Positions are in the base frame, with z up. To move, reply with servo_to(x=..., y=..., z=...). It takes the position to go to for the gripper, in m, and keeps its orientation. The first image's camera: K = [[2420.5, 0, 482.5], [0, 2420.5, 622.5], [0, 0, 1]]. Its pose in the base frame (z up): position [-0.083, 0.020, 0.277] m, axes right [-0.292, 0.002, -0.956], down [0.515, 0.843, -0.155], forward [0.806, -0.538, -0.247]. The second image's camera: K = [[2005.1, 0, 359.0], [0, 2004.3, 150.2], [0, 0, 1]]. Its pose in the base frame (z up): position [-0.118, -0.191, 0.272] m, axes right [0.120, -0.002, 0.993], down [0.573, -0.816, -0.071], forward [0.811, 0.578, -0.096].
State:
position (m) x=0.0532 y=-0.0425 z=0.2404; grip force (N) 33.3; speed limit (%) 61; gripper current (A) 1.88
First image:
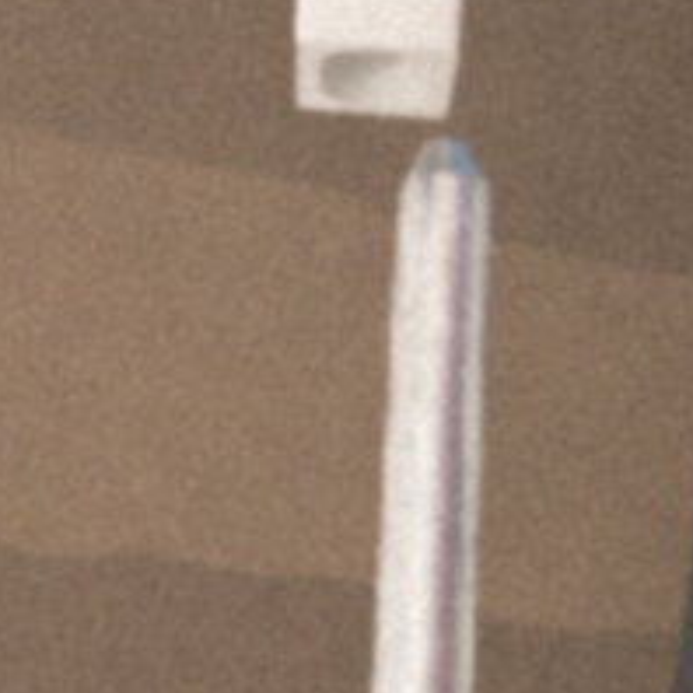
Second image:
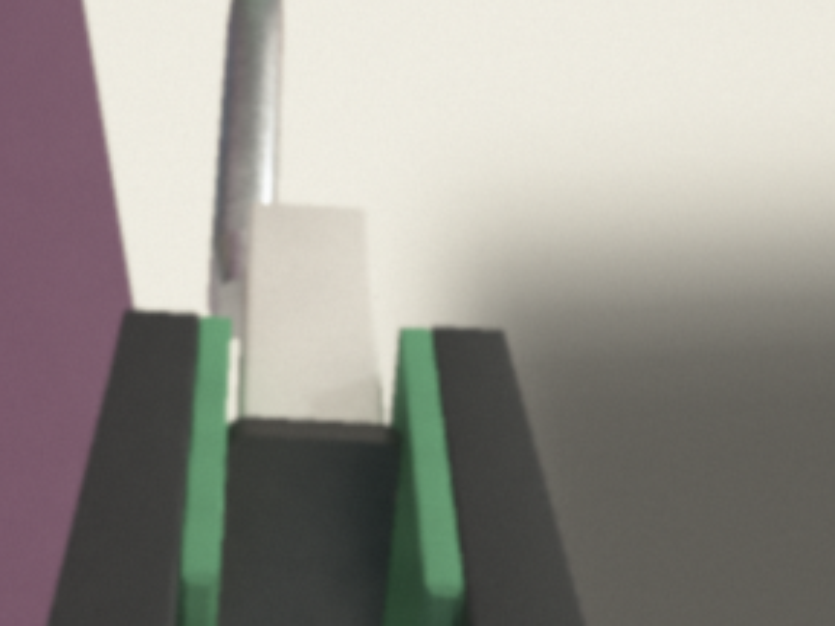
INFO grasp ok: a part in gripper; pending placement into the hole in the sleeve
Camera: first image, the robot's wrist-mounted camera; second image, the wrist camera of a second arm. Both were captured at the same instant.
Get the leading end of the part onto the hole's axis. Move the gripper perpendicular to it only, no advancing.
servo_to(x=0.0503, y=-0.0402, z=0.2465)
